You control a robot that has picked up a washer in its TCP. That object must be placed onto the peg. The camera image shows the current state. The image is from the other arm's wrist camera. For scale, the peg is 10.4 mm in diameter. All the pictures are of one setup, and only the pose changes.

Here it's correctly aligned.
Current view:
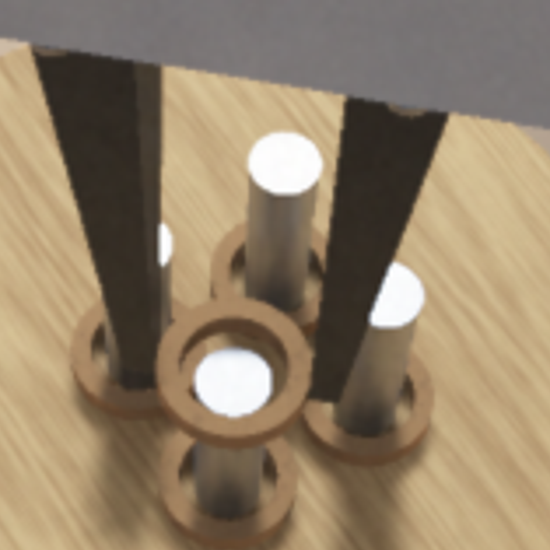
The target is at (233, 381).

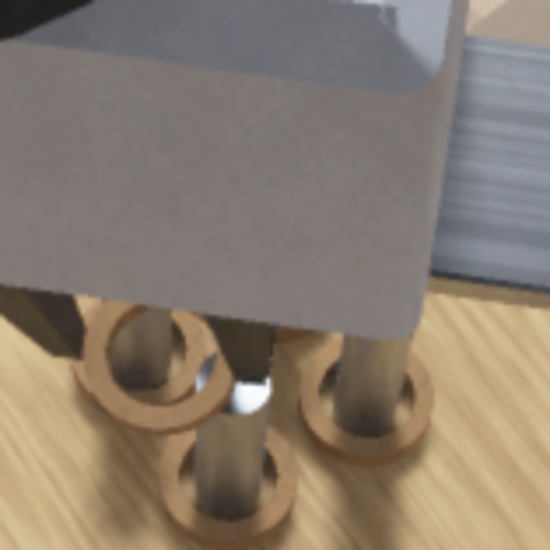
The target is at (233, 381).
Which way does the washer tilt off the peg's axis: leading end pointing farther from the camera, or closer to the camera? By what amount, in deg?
Farther, 12°
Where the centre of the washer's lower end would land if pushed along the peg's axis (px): (164, 369)

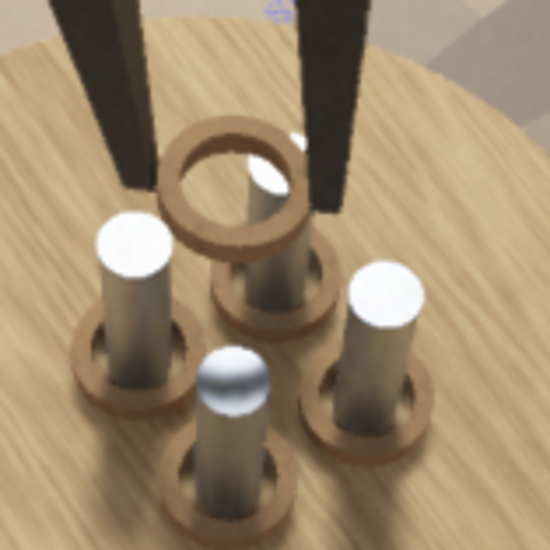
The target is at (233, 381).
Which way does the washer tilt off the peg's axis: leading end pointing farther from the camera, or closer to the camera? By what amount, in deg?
Closer, 2°
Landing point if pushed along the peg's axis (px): (231, 251)

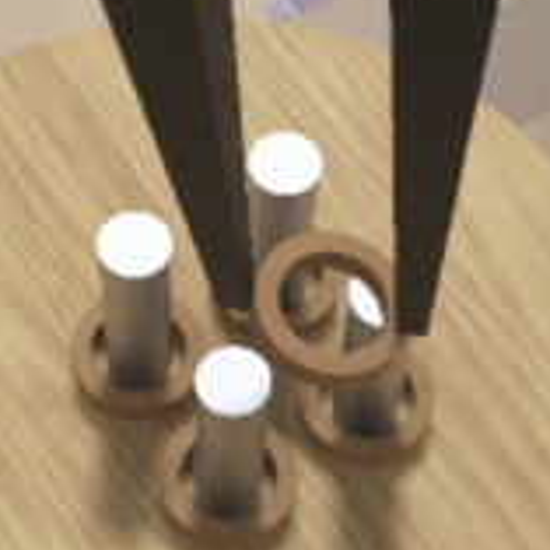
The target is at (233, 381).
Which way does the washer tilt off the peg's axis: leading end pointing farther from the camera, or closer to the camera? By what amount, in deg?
0°
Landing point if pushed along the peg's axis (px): (319, 363)

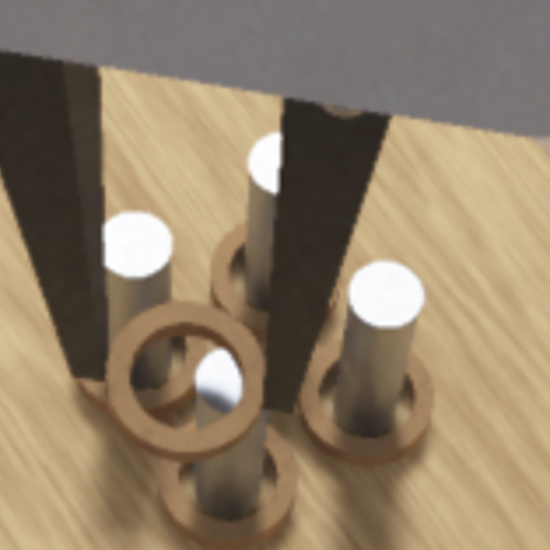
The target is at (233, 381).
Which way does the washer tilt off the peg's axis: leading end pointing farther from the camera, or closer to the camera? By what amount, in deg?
Farther, 6°
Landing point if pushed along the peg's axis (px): (184, 409)

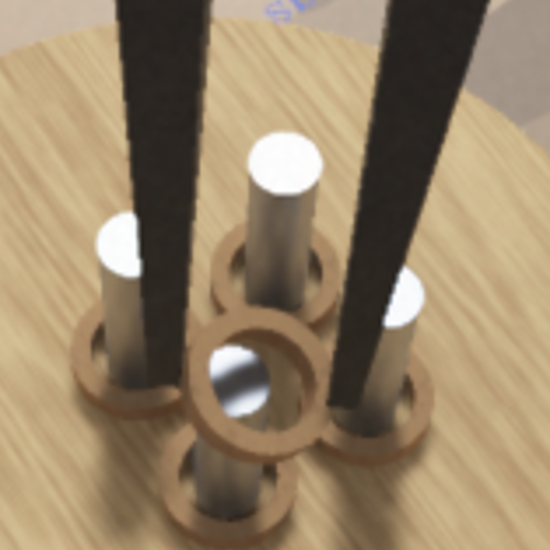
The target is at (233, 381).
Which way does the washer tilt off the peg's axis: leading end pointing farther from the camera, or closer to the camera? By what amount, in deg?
Farther, 4°
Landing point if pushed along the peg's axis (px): (252, 402)

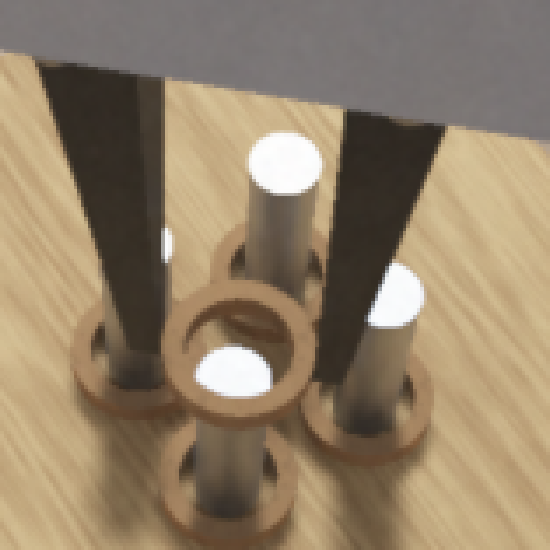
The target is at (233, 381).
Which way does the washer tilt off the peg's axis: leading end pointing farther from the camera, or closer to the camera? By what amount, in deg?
0°
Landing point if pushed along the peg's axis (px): (238, 363)

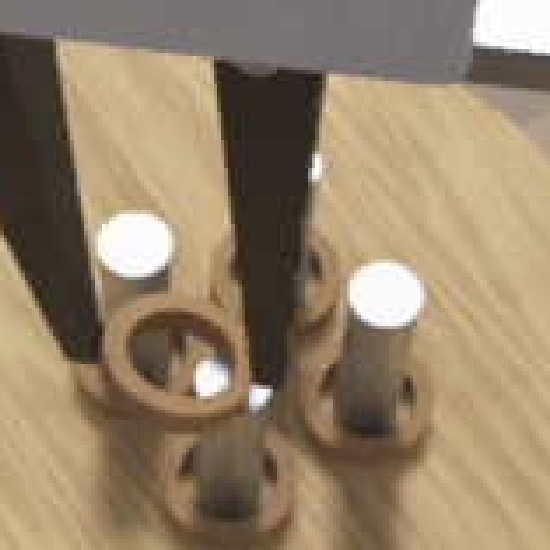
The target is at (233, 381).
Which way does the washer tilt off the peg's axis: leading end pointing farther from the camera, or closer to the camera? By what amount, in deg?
Closer, 12°
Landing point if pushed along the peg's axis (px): (174, 383)
